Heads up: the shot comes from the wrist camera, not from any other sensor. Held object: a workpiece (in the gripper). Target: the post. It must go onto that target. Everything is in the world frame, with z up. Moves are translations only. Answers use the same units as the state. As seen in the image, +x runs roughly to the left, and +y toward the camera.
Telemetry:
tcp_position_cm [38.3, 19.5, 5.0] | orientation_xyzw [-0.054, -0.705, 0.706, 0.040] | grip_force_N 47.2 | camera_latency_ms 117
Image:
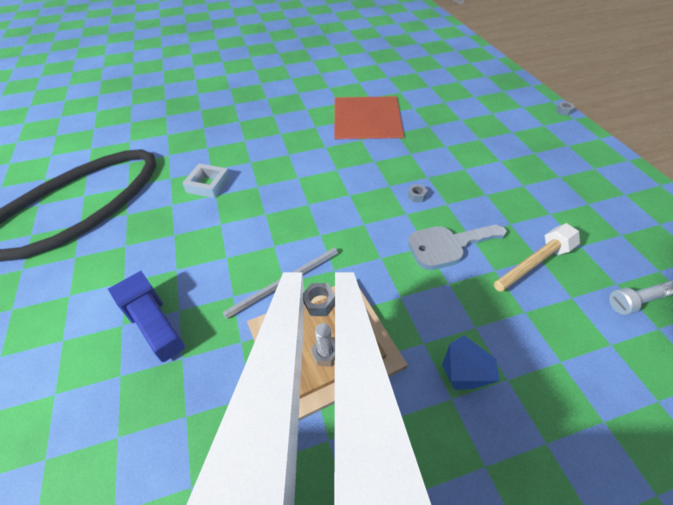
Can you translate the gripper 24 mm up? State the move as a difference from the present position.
[0.0, 0.0, 2.4]
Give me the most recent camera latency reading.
117 ms
